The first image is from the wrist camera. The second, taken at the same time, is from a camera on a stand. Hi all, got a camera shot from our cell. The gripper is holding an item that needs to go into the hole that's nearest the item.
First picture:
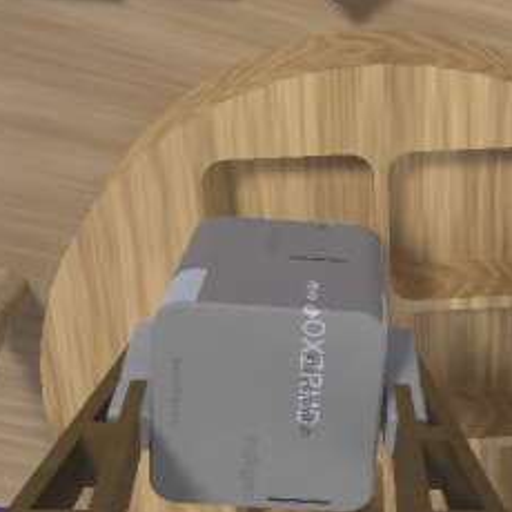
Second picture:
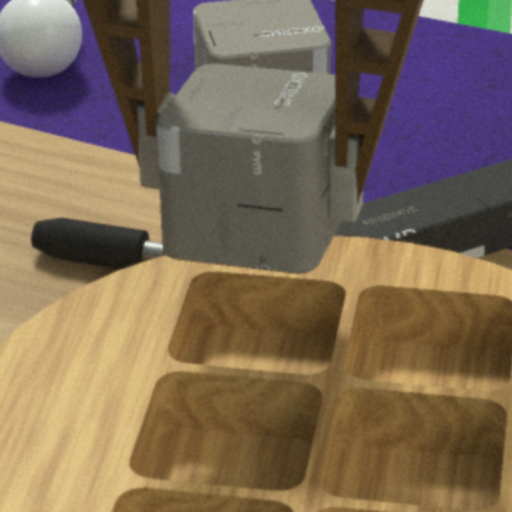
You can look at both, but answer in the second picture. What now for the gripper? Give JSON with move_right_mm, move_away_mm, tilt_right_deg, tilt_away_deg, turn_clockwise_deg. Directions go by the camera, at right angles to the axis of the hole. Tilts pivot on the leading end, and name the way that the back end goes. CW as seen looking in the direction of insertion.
{"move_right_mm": 0.2, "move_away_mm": 0.9, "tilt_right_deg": 1, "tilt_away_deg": -5, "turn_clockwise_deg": -6}

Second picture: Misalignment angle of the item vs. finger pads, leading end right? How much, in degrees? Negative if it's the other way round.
4
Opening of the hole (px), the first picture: (291, 234)
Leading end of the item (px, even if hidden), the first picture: (284, 304)
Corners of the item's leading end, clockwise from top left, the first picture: (198, 215), (380, 228), (366, 387), (193, 377)
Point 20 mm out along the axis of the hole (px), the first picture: (286, 281)
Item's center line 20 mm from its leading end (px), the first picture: (274, 361)
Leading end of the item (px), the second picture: (256, 230)
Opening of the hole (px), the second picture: (258, 320)
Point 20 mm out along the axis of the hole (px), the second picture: (257, 252)
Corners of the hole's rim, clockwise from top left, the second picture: (194, 269), (348, 282), (327, 376), (163, 361)
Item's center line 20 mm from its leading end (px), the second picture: (254, 155)
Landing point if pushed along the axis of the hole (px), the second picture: (257, 323)
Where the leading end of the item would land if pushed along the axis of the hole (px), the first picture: (291, 237)
